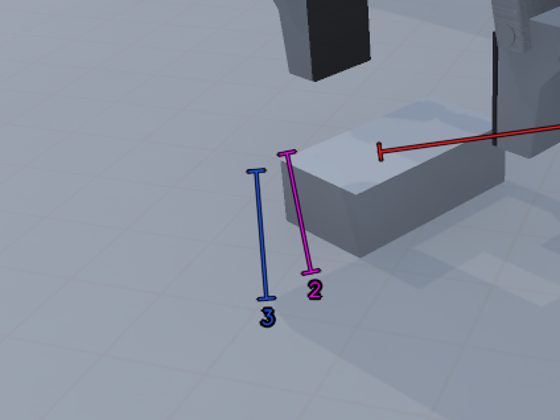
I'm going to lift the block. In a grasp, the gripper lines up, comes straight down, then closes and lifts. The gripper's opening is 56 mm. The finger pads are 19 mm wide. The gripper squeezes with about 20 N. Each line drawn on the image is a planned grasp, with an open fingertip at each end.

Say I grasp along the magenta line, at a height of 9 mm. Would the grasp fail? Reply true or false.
true
